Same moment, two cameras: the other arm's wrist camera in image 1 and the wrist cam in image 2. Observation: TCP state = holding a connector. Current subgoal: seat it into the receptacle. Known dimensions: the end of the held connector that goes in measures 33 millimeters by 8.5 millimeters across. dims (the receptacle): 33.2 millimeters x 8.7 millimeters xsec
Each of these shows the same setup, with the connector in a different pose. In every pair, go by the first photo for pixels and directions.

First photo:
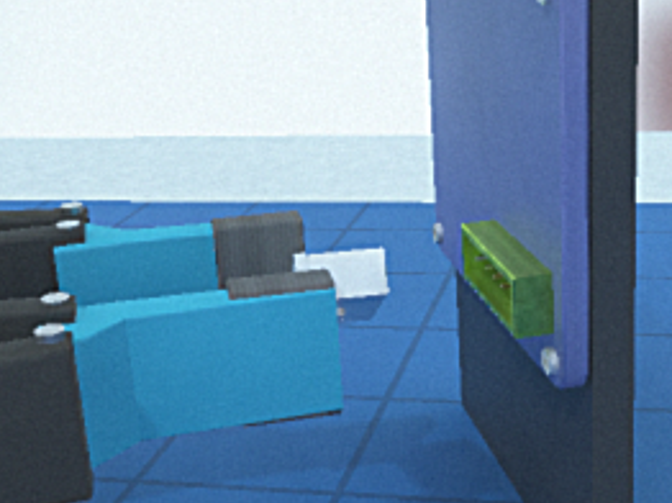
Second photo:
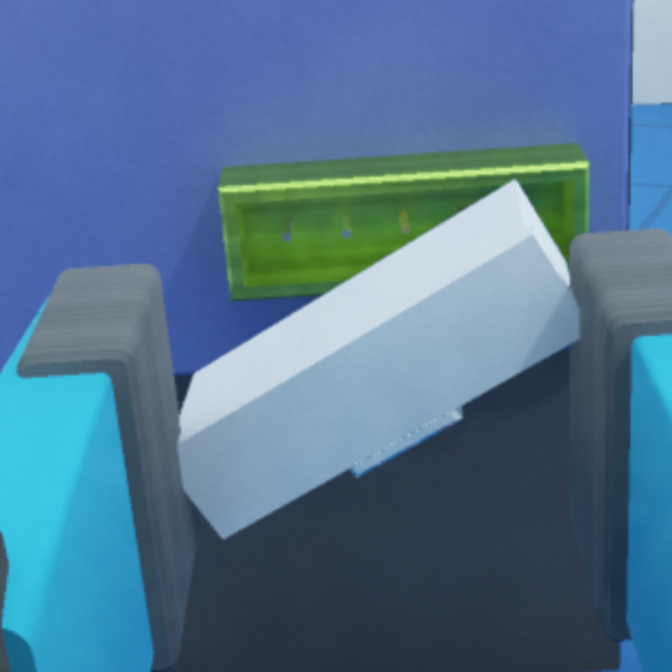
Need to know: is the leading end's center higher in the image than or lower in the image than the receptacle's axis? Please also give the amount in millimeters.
Higher, 1.0 mm

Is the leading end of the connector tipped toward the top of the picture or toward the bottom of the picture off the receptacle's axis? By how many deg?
Down, 2°

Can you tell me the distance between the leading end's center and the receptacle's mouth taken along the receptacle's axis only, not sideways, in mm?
21.1 mm

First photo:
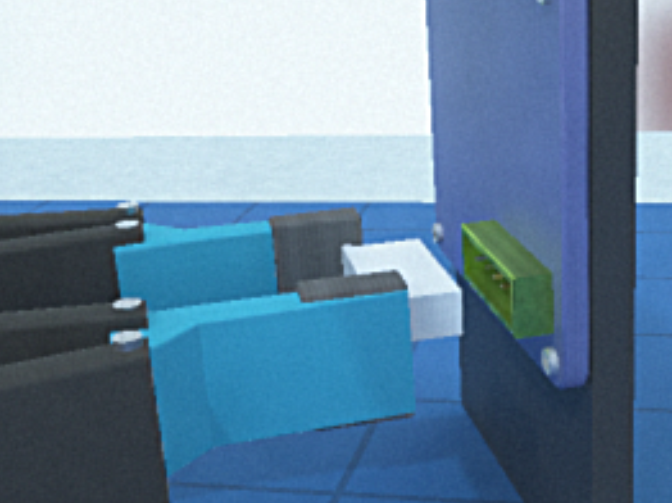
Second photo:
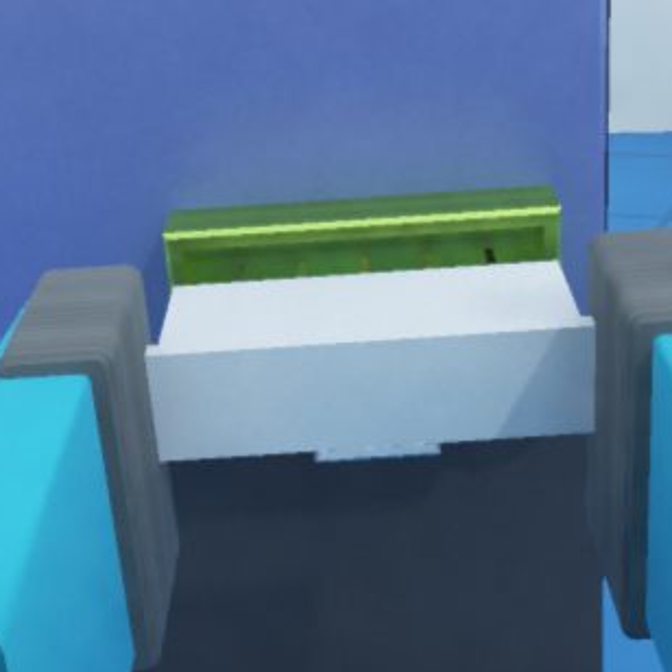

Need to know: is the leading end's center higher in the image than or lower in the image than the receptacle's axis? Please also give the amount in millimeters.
0.0 mm

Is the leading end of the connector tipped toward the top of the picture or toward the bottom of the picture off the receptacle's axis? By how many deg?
0°

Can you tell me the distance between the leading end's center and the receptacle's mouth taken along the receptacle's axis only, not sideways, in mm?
9.2 mm

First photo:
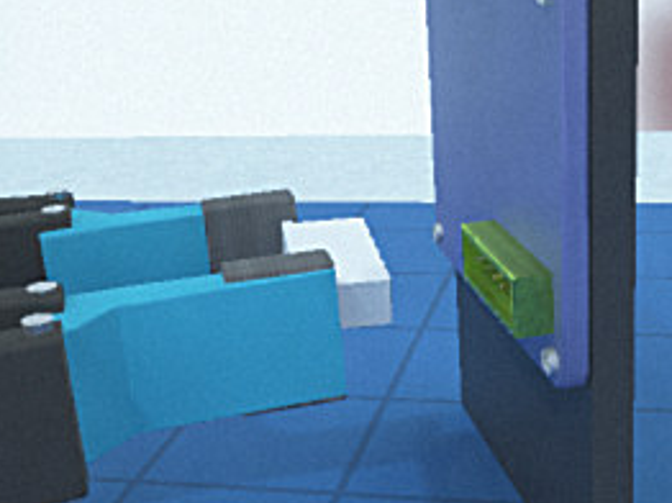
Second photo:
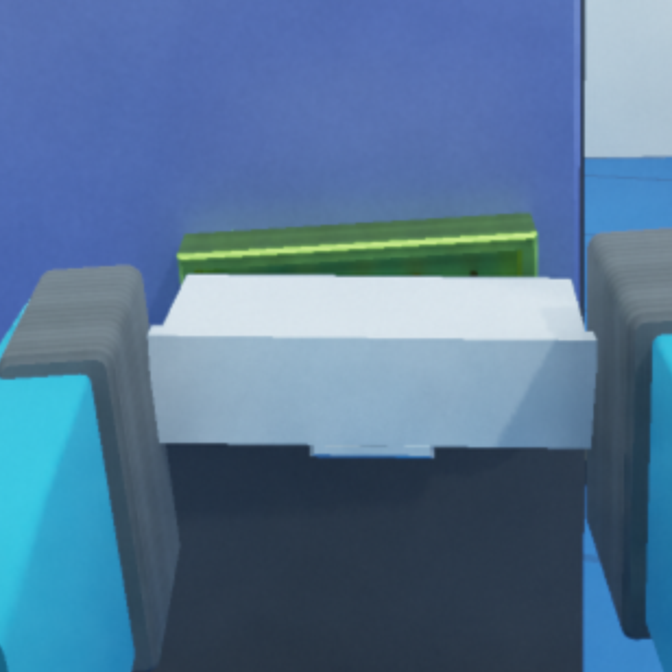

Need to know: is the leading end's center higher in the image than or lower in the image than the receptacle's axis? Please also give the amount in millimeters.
Higher, 4.7 mm

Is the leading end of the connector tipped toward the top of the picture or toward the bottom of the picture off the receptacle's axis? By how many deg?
Down, 2°

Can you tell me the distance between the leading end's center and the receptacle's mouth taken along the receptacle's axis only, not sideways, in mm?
22.0 mm

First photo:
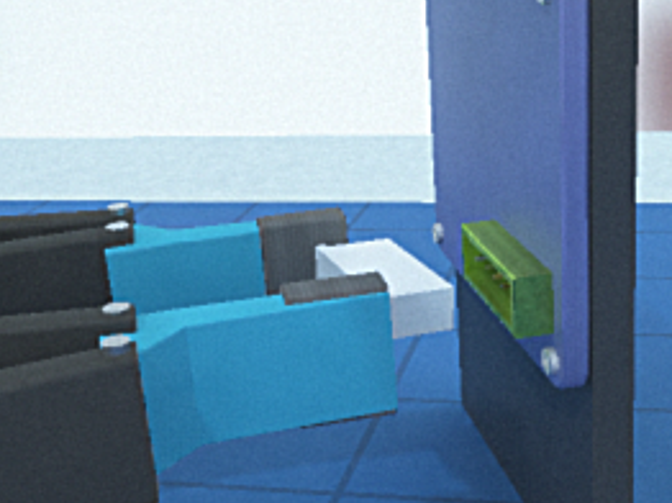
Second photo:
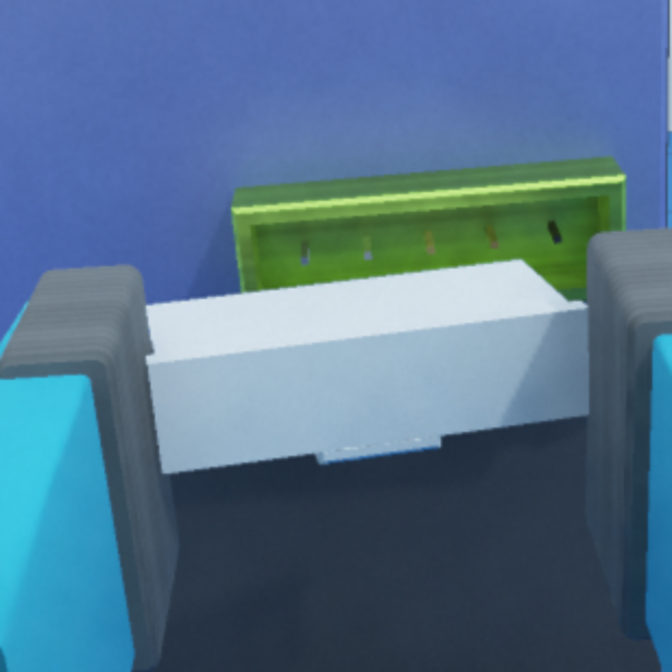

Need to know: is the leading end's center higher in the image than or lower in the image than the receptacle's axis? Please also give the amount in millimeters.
Higher, 1.0 mm

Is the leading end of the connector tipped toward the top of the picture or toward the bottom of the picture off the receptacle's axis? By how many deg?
Up, 1°

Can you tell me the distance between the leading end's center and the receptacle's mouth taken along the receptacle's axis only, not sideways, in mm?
11.3 mm

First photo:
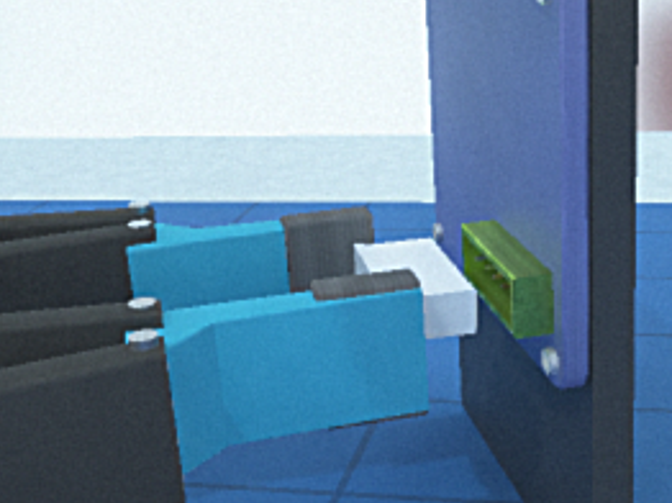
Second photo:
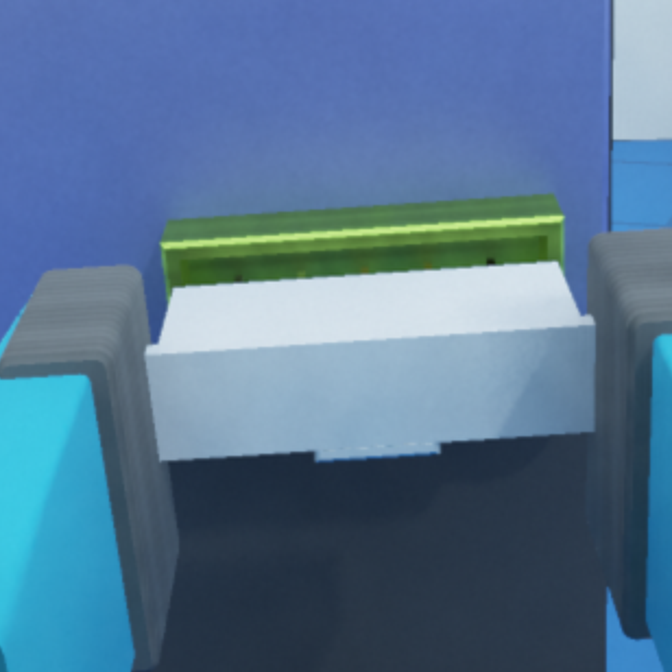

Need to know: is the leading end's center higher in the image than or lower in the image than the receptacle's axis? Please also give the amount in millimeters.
Lower, 0.1 mm

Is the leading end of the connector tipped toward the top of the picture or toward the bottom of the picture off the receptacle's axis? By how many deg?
0°

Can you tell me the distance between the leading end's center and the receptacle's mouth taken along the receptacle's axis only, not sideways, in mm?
6.7 mm

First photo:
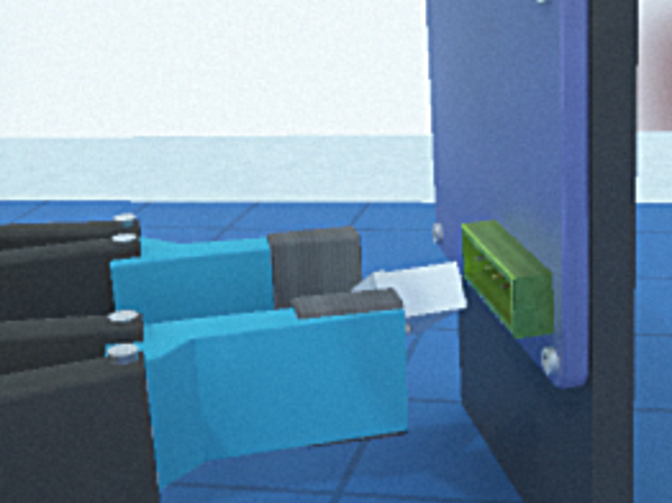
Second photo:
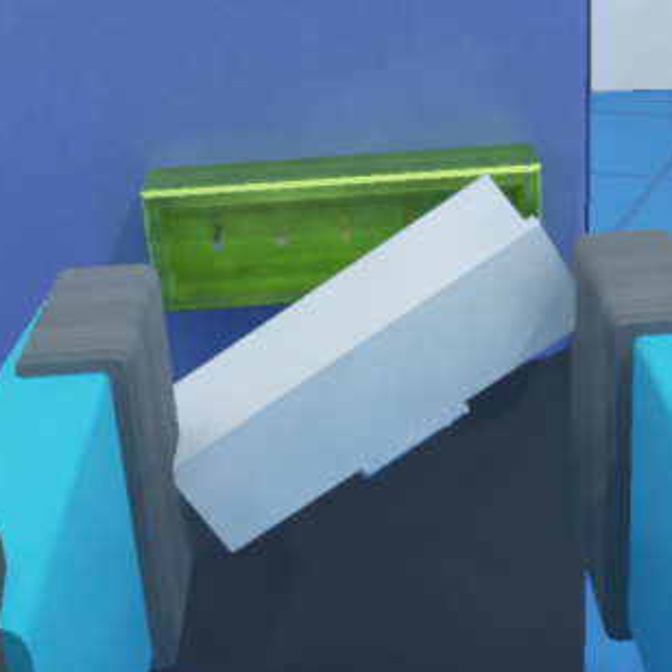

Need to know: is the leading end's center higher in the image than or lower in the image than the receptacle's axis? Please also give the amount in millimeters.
Lower, 3.2 mm

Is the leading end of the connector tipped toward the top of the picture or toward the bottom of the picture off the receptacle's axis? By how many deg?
Up, 1°

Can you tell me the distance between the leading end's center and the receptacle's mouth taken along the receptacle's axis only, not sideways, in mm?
10.5 mm
